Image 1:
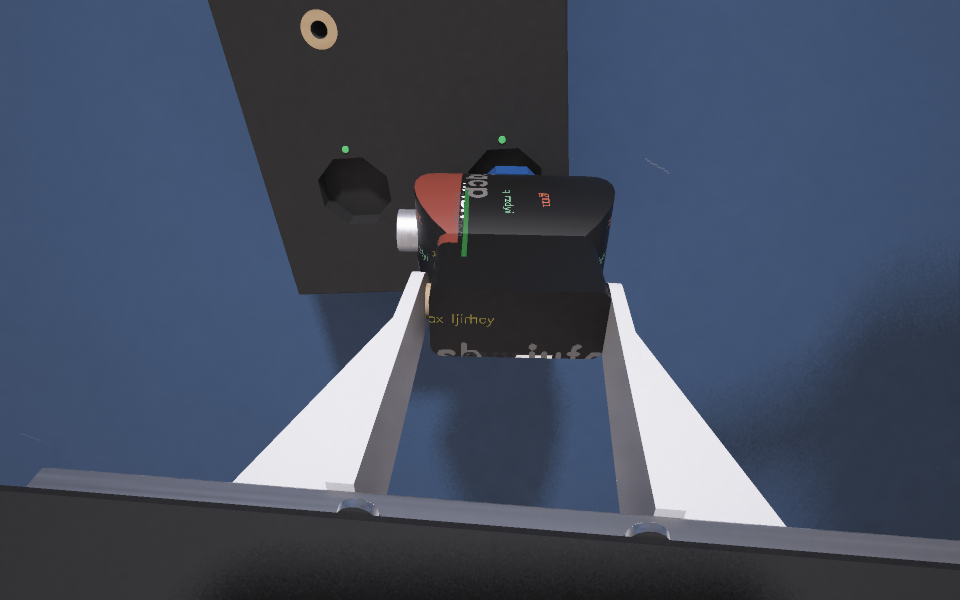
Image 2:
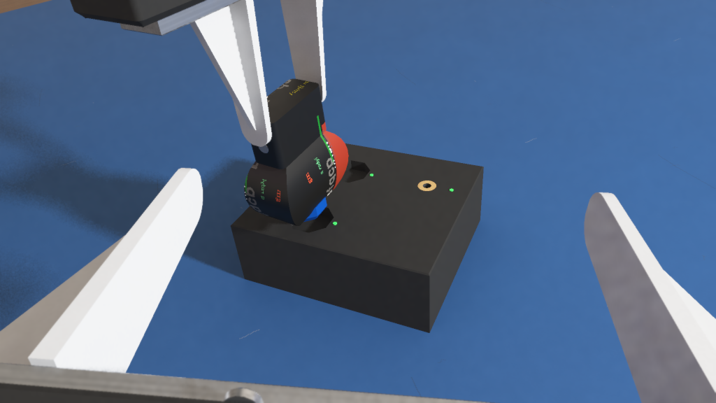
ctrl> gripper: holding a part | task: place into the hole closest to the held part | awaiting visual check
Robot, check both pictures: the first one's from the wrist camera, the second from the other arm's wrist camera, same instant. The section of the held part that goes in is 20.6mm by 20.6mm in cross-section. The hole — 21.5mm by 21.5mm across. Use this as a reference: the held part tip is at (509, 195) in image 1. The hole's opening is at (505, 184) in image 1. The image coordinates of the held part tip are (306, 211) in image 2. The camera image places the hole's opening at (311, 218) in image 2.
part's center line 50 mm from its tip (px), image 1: (515, 289)
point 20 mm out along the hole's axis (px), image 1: (501, 214)
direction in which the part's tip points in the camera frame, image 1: [0.01, -0.56, 0.83]
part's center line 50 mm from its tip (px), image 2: (288, 126)
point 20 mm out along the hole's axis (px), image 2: (306, 185)
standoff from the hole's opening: 5.3 mm
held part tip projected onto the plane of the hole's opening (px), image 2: (307, 219)
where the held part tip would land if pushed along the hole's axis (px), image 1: (510, 187)
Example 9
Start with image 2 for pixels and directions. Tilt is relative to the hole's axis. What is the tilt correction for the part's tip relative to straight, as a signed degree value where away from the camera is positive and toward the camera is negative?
-3°
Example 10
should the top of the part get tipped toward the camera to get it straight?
no
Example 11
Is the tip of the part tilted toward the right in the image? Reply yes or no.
yes
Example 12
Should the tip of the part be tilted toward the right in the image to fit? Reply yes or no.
no
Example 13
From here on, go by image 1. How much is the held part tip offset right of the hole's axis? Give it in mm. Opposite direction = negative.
1.5
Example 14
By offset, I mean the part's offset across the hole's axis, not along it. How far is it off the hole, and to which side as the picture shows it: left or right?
1.5 mm to the right
